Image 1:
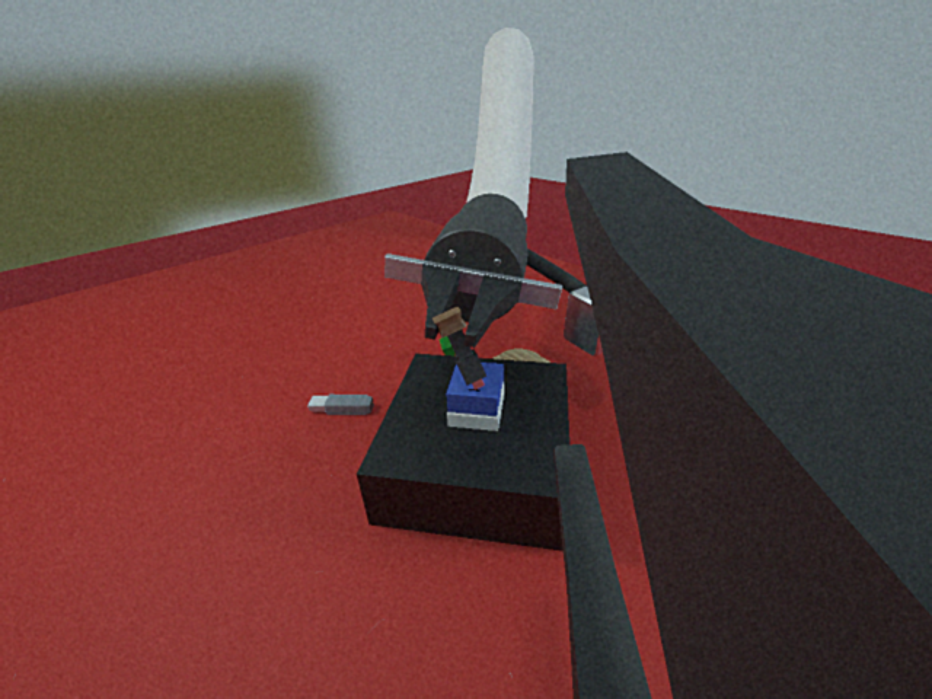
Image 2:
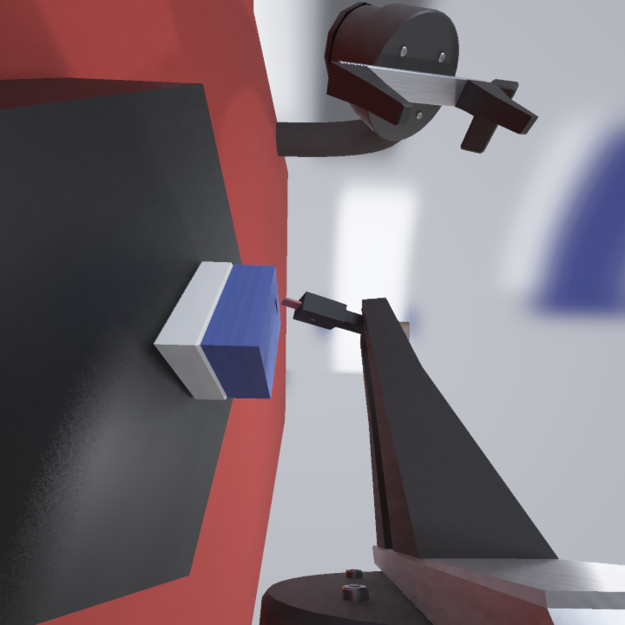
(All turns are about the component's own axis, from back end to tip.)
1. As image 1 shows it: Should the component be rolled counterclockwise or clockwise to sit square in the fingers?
Clockwise

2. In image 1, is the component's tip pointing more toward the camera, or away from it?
Away

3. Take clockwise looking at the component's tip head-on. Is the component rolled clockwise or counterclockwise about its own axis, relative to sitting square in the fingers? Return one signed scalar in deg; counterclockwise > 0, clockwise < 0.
-24
